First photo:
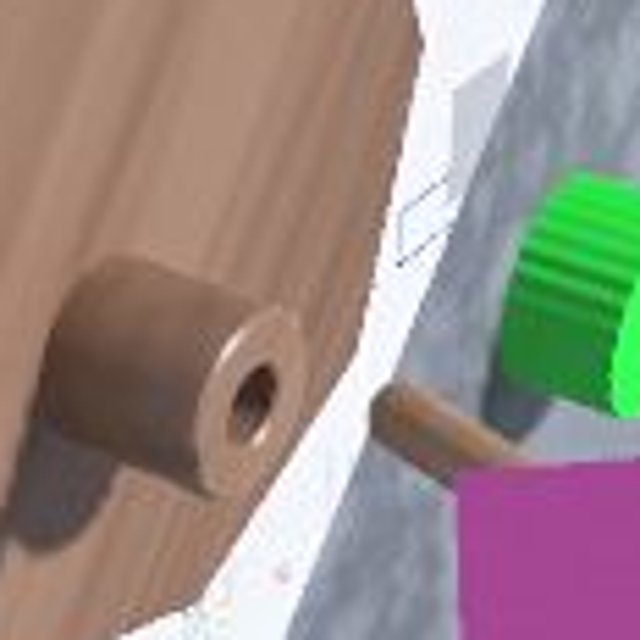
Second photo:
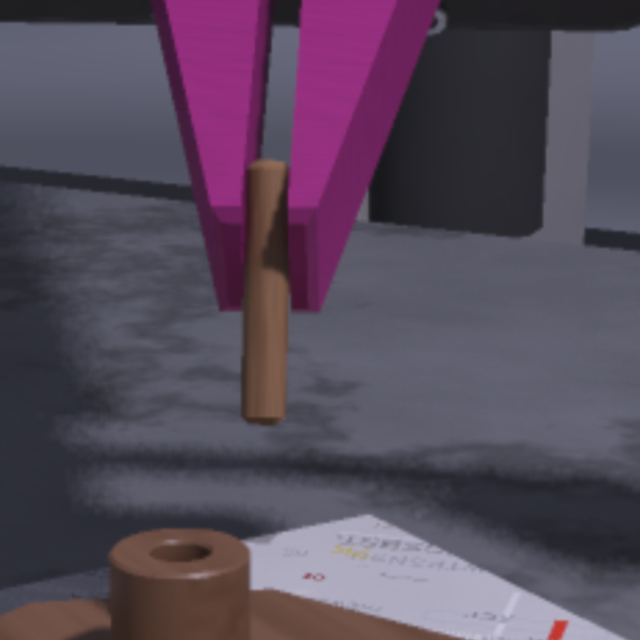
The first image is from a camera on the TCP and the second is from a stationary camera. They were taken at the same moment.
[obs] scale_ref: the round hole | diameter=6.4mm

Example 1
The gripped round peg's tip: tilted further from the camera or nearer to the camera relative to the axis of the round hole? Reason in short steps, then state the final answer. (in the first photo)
If it were straight, the gripped round peg would be seen about 65° from end-on
It's seen about 57° from end-on
Its rear end leans 65 - 57 = 8° nearer to the camera, so its tip points further from the camera
So: Further
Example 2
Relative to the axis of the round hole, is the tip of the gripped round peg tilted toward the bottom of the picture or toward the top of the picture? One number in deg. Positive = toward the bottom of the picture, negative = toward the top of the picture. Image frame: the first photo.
-11
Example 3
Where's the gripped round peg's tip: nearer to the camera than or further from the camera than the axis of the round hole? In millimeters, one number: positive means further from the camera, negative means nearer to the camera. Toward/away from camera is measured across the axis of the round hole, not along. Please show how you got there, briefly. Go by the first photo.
The first photo: tip at (383, 403), round hole at (254, 408)
The second photo: tip at (262, 424), round hole at (180, 550)
Let g be the gap along the axis, d the offset away from the first photo's camera, and s the offset downward in the first photo
s ≈ -3.6 mm
In the first photo it looks 8.0 mm out along the axis: 0.88 g + 0.47 d + 0.01 s = 8.0
In the second photo it looks 8.8 mm across the axis (right is positive): -0.85 d - 0.52 s = 8.8
Solving: g = 13.5 mm, d = -8.2 mm
So: -8.2
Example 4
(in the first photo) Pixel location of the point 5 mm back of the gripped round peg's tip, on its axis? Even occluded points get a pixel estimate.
(436, 438)
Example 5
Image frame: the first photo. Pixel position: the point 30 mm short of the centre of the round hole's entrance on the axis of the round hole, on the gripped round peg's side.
(619, 553)
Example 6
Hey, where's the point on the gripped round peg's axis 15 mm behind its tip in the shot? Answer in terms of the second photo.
(266, 279)
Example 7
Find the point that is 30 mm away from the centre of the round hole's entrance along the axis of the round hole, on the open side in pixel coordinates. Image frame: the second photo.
(176, 269)
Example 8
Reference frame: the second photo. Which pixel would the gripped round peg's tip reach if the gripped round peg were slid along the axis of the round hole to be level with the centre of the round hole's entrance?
(262, 545)
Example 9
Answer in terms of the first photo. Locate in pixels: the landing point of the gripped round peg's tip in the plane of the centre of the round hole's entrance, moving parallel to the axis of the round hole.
(222, 342)
